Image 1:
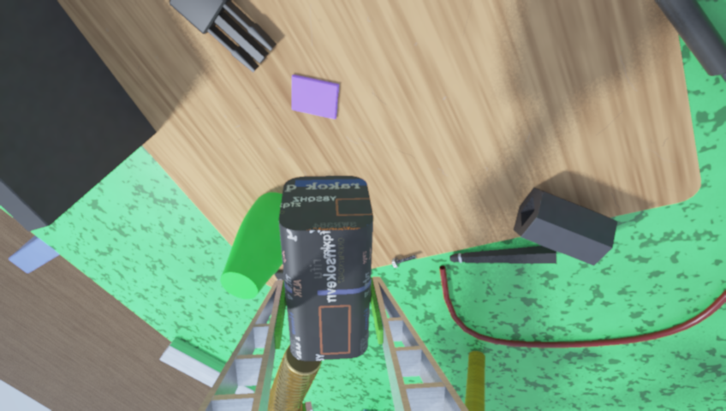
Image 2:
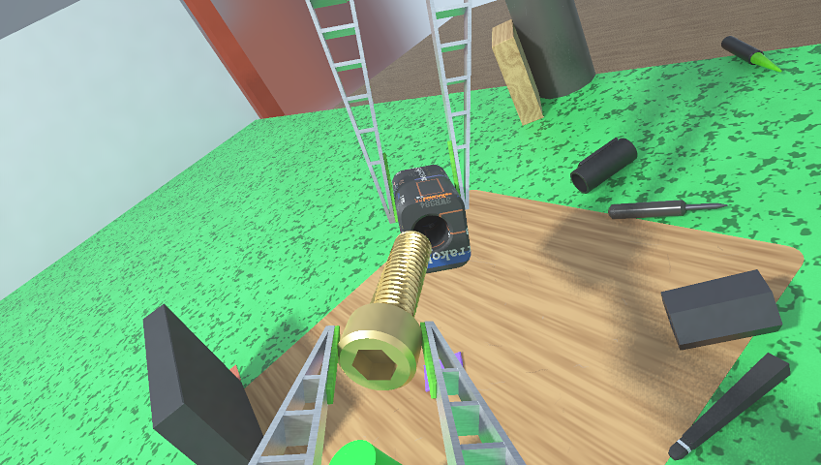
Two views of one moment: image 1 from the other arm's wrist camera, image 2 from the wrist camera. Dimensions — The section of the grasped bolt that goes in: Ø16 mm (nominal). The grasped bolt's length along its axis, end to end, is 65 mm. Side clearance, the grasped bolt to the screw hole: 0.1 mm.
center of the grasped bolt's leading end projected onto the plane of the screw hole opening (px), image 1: (302, 332)
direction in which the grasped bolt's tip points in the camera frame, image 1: [0.31, -0.74, -0.60]
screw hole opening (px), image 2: (431, 234)
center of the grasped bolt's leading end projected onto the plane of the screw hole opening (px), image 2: (410, 234)
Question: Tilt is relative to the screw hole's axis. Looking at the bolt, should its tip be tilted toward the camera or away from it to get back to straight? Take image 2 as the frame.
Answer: away
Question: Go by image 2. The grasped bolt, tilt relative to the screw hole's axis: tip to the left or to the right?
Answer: right
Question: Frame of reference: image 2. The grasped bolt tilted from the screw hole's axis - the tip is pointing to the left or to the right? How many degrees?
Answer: 17 degrees right
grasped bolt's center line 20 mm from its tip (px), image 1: (293, 380)
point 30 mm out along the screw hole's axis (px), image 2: (440, 261)
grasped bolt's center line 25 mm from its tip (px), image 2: (400, 283)
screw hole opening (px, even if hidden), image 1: (325, 328)
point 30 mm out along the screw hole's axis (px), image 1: (327, 379)
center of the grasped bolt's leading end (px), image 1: (304, 356)
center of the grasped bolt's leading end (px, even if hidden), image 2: (413, 246)
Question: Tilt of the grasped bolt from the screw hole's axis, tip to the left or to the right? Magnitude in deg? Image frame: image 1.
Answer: 16 degrees right
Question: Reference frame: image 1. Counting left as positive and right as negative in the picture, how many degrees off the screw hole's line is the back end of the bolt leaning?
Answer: 16°
